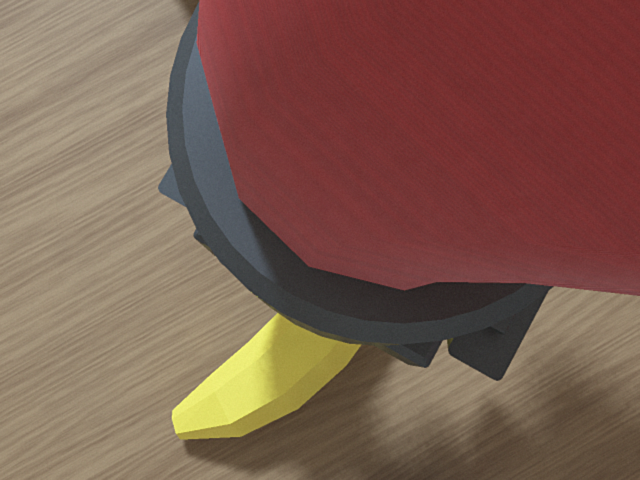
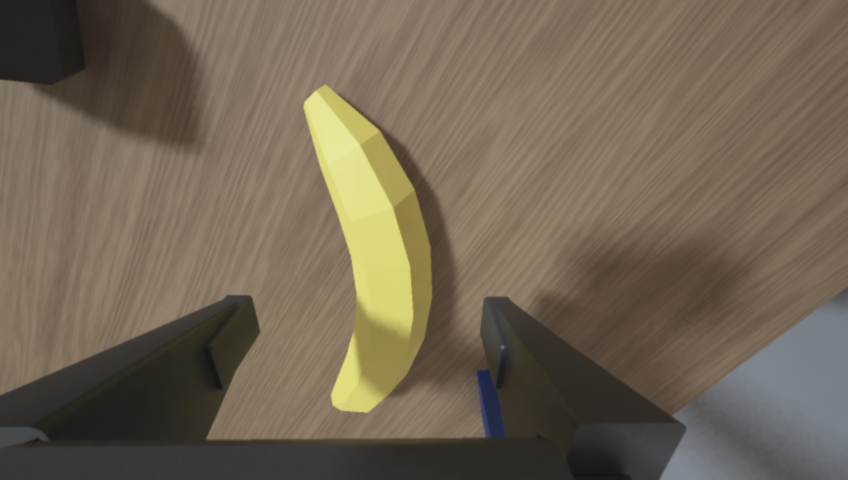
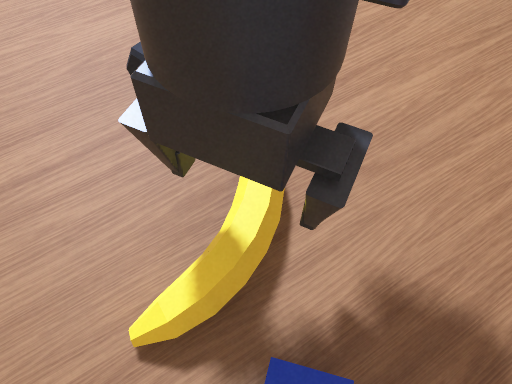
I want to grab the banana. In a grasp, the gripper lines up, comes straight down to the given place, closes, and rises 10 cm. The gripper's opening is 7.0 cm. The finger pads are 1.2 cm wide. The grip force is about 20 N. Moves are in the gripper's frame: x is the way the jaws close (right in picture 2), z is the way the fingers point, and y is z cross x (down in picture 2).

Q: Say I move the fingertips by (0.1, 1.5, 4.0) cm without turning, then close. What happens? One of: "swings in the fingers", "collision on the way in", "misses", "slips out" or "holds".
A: holds

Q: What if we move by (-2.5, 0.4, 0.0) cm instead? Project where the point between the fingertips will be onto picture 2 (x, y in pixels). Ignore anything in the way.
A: (291, 324)
